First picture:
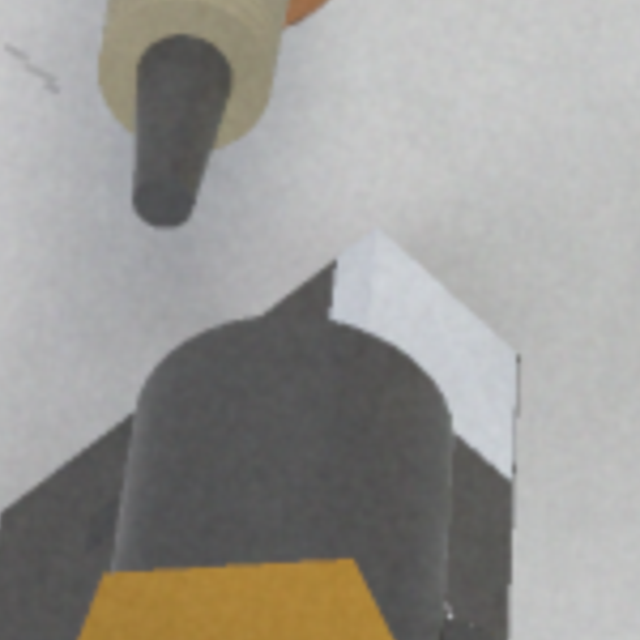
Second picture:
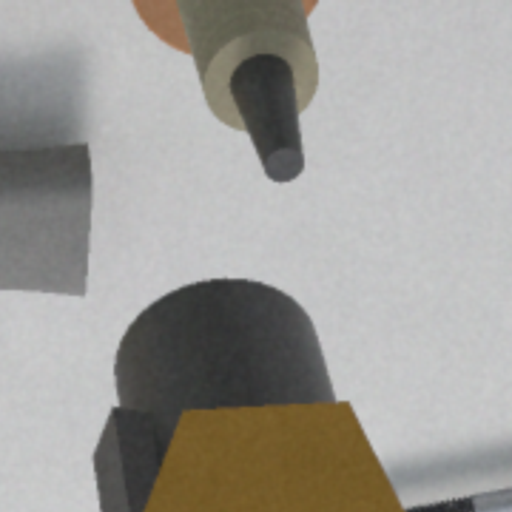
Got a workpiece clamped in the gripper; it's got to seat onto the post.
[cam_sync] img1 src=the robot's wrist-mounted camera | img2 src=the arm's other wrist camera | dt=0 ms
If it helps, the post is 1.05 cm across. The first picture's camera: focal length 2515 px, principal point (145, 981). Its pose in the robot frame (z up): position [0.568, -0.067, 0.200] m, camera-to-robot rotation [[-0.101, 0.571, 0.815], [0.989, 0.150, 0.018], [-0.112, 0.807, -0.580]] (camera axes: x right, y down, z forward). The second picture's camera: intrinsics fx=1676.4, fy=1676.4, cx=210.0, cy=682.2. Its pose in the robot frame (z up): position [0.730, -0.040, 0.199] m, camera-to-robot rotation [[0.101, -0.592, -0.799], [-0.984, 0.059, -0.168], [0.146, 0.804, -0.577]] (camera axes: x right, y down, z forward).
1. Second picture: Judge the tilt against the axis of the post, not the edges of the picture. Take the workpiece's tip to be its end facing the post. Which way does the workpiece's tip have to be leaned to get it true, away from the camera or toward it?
Toward
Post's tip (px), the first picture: (163, 203)
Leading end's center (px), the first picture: (293, 430)
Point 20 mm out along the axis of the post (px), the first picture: (116, 471)
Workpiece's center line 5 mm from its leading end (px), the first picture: (285, 511)
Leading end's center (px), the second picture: (216, 361)
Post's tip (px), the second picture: (284, 165)
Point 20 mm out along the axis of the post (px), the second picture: (333, 343)
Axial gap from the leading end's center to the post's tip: 18.5 mm
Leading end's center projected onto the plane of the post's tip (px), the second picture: (181, 196)
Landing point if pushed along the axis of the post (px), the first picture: (321, 182)
